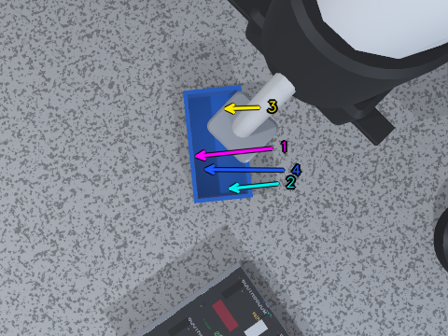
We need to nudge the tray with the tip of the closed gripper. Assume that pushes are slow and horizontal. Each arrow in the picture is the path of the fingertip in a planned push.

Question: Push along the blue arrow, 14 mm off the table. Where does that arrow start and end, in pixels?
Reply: From (283, 170) to (206, 169)

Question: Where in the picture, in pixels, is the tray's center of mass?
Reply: (217, 144)

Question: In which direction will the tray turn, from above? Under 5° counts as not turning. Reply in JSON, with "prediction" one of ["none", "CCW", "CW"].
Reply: {"prediction": "CW"}
